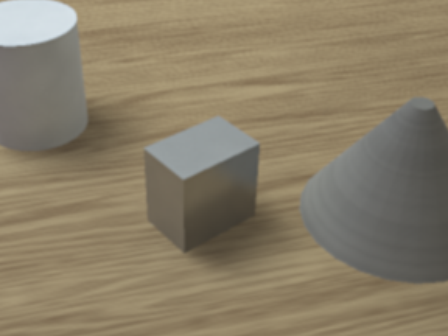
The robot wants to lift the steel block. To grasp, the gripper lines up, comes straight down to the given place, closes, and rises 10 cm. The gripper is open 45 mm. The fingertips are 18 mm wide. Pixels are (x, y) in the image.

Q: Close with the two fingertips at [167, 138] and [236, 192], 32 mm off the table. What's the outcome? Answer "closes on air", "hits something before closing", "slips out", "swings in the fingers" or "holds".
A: holds
